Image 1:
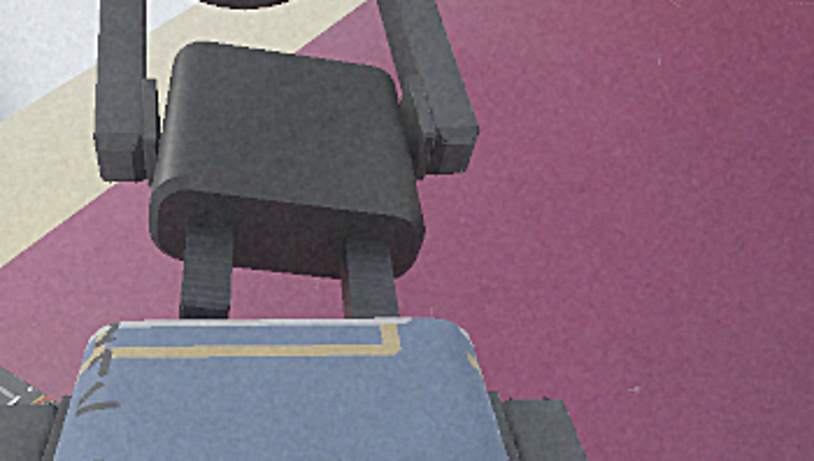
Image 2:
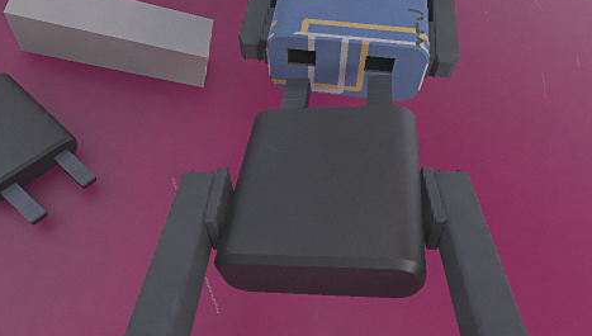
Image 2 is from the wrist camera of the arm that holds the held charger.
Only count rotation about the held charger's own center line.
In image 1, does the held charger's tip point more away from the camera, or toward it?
Toward

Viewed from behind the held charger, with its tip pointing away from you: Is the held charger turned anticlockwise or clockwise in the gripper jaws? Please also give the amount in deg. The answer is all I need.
7 degrees anticlockwise

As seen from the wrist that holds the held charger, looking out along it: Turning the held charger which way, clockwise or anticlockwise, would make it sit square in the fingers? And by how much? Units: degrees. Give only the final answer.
7 degrees clockwise

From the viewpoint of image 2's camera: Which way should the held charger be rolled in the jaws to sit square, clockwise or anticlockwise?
Clockwise

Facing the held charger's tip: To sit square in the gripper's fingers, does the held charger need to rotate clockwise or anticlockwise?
Anticlockwise
